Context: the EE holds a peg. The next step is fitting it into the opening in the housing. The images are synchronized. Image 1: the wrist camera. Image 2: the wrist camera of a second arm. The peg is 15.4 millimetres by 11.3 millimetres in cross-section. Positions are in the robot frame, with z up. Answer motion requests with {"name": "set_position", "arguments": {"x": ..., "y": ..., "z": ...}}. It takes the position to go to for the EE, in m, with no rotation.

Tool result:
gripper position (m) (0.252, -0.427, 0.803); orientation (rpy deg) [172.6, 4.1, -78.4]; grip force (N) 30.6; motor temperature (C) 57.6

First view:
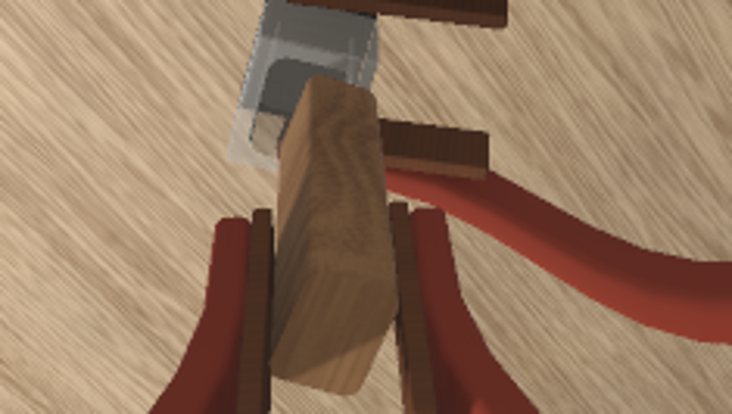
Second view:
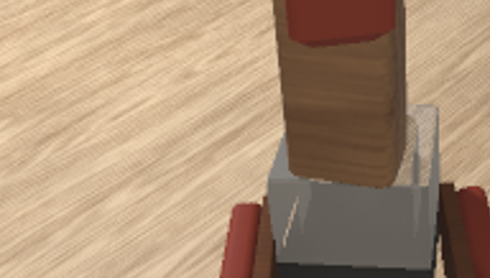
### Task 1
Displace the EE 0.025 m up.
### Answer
{"name": "set_position", "arguments": {"x": 0.252, "y": -0.427, "z": 0.828}}
